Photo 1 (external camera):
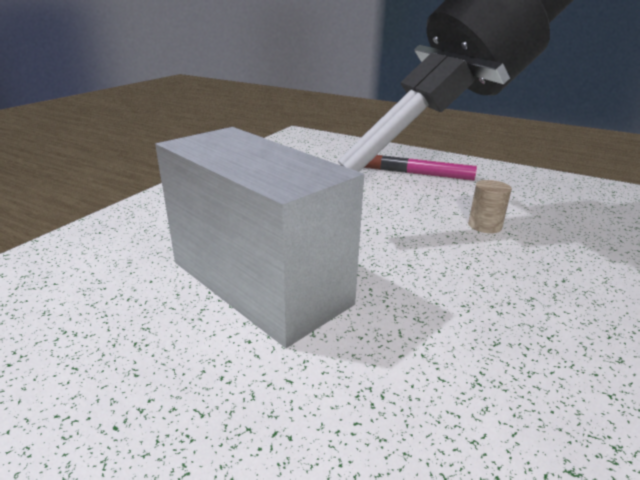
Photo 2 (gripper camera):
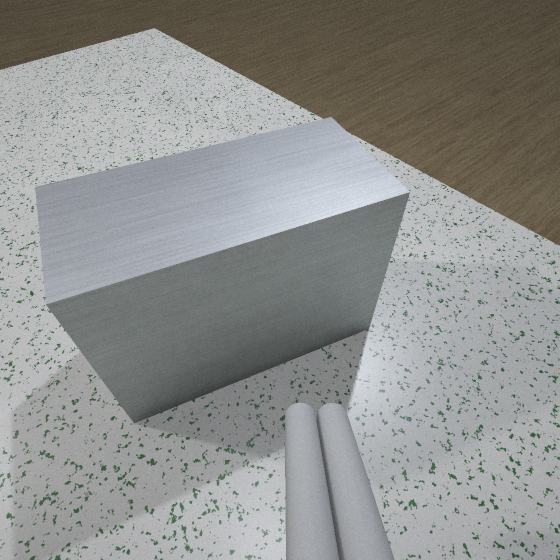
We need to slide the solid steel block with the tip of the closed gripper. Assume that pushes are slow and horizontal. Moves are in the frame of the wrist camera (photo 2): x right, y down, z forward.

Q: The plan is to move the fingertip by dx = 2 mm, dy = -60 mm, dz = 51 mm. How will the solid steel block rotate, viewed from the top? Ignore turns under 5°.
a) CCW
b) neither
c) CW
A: a
